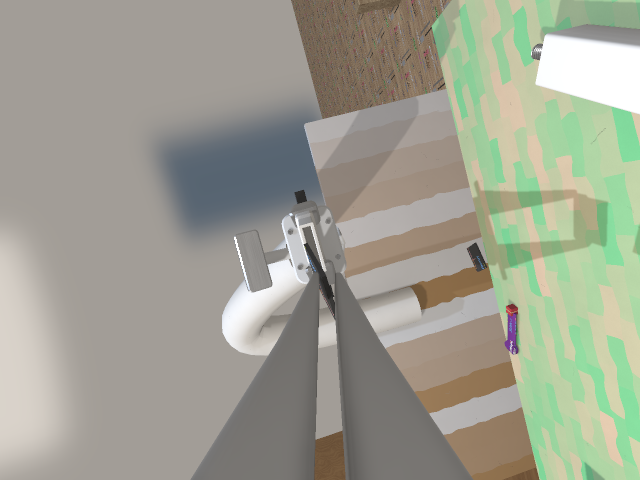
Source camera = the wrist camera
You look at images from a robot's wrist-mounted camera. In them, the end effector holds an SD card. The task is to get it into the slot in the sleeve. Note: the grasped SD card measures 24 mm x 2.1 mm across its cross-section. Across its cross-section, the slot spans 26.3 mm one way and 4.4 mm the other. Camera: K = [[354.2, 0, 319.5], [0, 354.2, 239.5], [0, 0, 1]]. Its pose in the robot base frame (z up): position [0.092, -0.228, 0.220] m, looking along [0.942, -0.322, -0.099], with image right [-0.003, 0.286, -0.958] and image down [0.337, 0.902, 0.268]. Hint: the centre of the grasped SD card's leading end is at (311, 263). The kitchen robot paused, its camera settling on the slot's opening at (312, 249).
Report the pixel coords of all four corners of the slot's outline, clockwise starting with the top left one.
(302, 228), (310, 226), (322, 269), (315, 271)

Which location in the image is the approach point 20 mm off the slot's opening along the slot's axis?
(316, 262)

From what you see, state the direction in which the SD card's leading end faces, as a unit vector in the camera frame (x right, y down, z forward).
[-0.27, -0.41, 0.87]

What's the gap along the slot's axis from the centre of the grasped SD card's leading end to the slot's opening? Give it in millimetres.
19.8 mm

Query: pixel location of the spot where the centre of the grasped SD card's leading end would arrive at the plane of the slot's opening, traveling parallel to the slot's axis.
(309, 250)

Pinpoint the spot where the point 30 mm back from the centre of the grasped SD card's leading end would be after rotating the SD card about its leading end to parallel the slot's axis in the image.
(317, 289)

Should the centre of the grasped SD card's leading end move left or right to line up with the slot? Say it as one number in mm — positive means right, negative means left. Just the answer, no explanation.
+2.2

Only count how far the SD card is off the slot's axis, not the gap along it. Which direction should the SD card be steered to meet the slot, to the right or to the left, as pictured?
It should be steered to the right.

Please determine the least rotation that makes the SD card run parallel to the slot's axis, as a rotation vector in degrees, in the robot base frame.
[6, 6, 9]

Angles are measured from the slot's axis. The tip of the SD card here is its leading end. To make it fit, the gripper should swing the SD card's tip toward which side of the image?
Right

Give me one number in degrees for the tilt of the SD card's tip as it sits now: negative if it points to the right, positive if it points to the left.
+9°

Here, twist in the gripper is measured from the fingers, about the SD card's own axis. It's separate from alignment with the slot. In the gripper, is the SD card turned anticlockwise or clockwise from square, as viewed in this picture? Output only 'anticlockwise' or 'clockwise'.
anticlockwise

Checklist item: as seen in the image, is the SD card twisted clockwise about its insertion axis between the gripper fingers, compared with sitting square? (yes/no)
No

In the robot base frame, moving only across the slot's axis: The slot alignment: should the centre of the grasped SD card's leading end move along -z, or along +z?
-z

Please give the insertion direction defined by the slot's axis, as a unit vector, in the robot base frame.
[0.79, -0.61, -0.08]

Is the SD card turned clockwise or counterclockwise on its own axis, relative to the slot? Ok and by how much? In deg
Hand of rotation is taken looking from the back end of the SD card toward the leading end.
counterclockwise, 2 degrees

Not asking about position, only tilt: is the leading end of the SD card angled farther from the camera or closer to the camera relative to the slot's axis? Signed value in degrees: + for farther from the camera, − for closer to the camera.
-9
